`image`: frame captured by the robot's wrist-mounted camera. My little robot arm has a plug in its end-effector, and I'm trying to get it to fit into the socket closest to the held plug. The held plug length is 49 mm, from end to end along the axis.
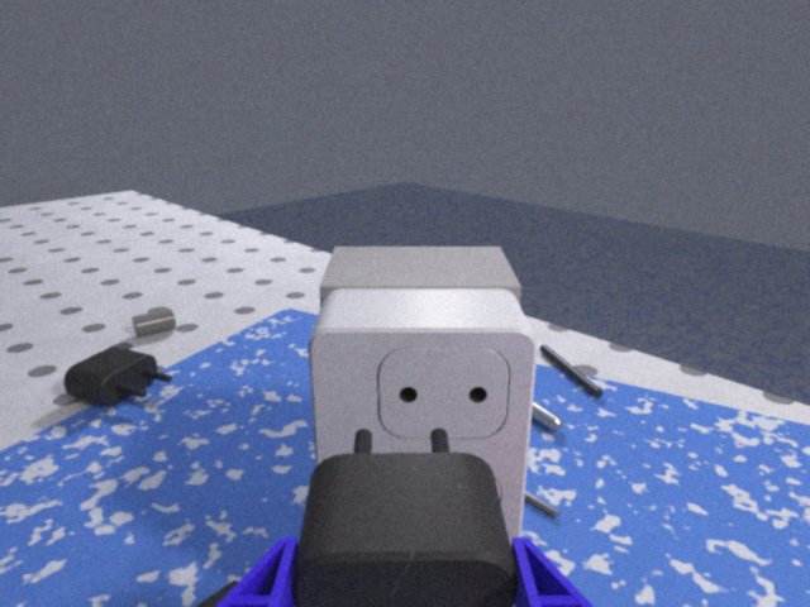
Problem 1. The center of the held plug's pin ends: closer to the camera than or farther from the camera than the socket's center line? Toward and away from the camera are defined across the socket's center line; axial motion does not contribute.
farther
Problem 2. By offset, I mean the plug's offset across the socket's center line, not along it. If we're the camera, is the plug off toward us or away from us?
away from us
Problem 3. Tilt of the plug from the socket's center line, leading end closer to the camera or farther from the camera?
closer
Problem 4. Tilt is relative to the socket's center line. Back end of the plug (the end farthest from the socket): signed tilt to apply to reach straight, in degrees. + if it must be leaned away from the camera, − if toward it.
-3°
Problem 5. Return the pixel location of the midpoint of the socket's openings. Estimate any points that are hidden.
(443, 394)
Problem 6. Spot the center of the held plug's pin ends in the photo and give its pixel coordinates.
(401, 434)
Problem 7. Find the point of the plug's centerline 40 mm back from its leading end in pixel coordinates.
(404, 559)
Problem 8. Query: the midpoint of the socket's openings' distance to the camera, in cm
16.7 cm
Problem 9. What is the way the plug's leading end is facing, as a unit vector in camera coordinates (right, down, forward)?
[-0.02, -0.41, 0.91]
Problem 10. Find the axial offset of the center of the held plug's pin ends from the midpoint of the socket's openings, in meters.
0.0137 m
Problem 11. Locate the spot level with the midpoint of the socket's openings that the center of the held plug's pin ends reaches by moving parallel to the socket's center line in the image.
(401, 406)
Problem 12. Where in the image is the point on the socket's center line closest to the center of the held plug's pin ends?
(446, 422)
